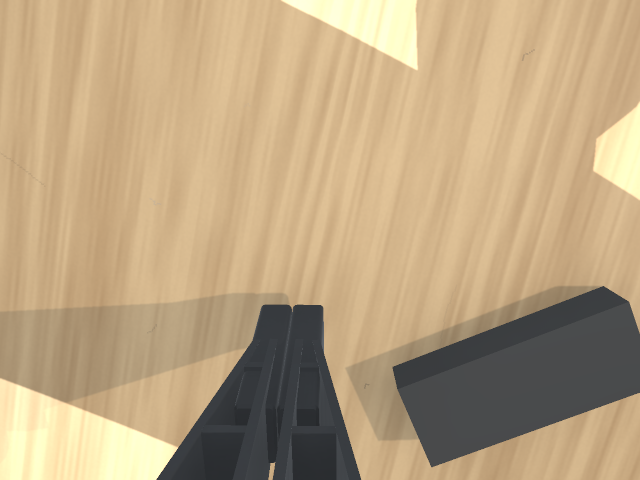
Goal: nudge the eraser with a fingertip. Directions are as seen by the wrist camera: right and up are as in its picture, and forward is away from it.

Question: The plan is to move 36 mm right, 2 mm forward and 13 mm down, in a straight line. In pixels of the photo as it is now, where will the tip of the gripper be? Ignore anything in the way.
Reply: (448, 381)

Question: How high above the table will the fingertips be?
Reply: 7 mm

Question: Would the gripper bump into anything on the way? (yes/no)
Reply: yes
